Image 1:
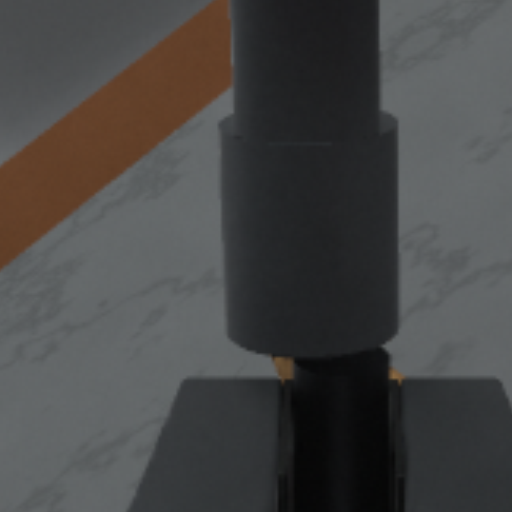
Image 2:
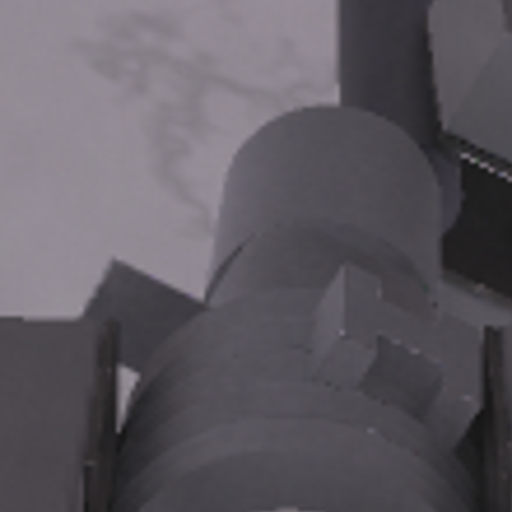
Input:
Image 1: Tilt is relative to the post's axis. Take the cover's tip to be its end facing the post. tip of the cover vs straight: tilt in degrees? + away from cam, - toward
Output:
-3°
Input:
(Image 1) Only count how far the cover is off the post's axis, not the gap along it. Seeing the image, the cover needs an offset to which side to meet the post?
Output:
The right
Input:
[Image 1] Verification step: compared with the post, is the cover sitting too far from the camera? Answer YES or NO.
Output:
YES
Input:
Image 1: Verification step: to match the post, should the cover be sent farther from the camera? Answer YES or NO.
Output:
NO
